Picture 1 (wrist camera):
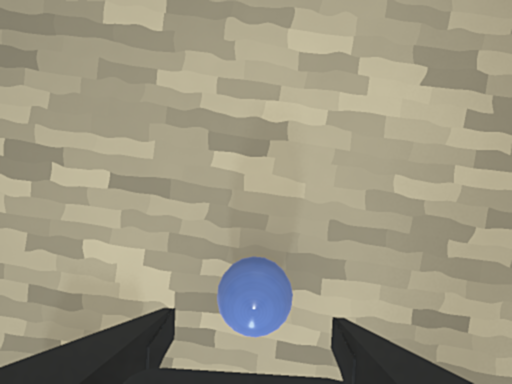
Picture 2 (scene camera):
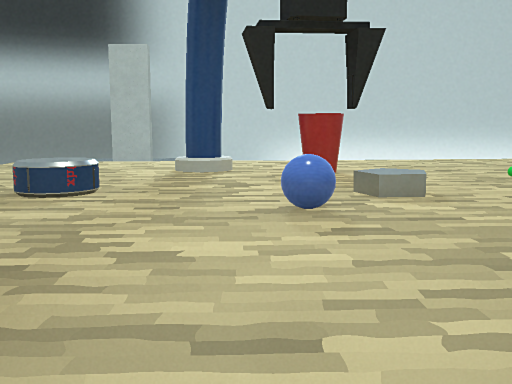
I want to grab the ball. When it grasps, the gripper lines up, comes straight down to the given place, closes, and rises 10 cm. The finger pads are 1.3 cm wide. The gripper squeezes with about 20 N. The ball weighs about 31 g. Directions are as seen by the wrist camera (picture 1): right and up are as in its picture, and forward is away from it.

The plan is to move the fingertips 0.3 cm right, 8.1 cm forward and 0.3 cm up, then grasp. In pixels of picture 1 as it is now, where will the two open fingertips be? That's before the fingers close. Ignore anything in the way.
(213, 265) and (305, 269)

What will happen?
It's held firmly, and lifts cleanly.
